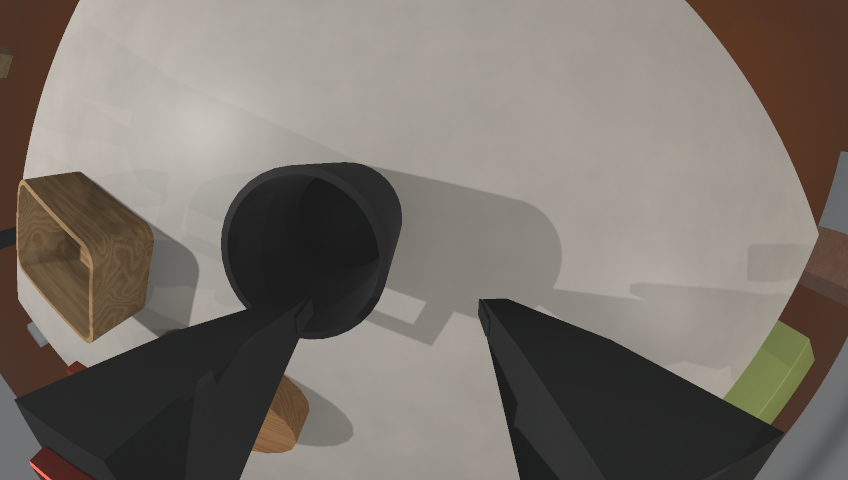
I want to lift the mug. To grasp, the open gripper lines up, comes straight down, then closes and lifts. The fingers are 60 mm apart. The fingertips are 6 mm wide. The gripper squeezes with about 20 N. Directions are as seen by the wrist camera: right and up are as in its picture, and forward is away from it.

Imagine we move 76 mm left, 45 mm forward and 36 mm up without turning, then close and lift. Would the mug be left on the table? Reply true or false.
false

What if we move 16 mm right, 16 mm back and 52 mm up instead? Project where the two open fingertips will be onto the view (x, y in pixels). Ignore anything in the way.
(345, 152) and (533, 153)

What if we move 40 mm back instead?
(265, 333) and (503, 338)
